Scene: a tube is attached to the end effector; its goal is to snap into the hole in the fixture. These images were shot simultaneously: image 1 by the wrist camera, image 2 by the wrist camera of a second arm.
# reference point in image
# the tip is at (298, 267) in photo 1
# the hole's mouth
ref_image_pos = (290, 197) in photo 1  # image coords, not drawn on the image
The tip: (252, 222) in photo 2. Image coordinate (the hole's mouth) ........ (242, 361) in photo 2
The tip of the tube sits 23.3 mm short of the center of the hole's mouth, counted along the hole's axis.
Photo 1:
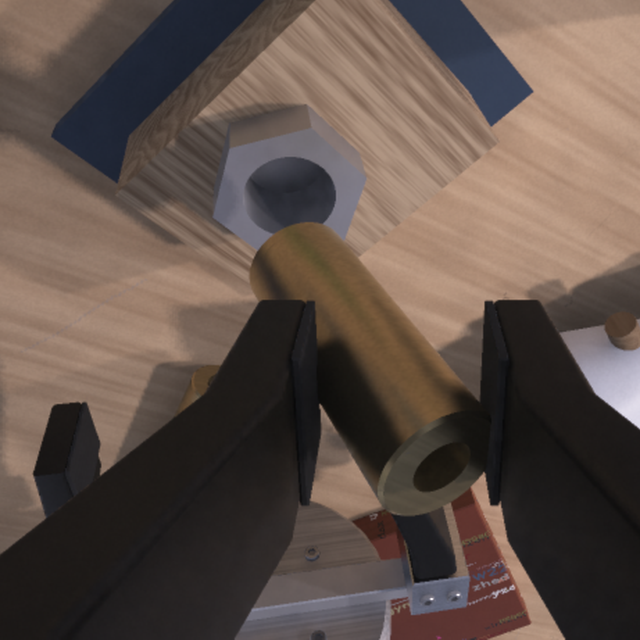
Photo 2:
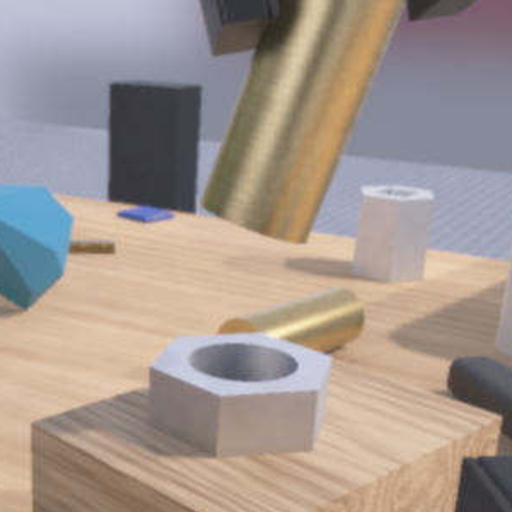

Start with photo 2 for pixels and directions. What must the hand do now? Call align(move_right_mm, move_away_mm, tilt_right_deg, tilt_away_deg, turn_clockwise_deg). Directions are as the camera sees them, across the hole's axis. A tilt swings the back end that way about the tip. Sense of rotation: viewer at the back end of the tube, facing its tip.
align(0.0, -0.1, -17, -4, 0)
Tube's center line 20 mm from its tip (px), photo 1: (346, 334)
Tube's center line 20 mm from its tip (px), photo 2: (301, 96)
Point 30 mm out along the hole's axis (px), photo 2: (255, 179)
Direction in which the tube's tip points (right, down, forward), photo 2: [-0.32, 0.88, 0.36]
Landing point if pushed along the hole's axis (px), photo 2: (242, 361)
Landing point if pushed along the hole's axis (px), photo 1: (290, 197)
